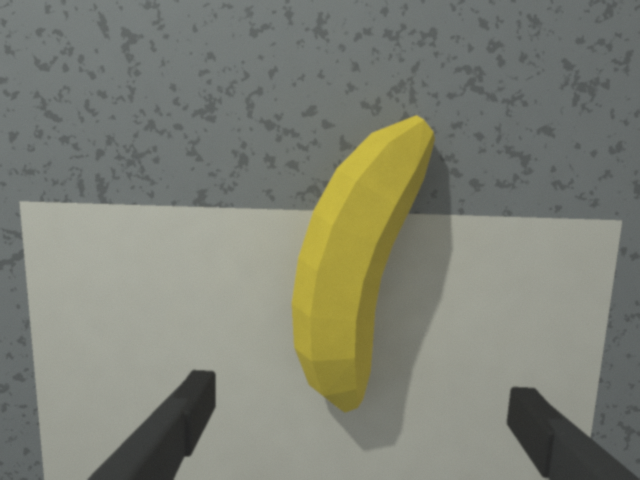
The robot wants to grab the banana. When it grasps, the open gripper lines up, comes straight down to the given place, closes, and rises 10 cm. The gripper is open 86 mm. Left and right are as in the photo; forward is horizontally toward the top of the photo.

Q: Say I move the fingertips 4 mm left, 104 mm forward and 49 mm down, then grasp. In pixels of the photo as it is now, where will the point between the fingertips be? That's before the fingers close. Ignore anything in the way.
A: (347, 67)

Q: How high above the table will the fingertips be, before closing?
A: 19 mm

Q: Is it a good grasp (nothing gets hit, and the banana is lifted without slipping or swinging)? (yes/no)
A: no

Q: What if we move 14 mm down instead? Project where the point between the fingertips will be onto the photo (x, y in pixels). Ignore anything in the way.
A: (357, 374)

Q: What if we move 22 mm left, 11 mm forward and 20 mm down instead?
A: (293, 334)

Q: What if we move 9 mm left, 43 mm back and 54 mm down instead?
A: (332, 422)

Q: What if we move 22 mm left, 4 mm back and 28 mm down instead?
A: (294, 367)

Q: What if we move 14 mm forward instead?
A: (361, 353)

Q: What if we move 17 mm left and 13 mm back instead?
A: (303, 435)
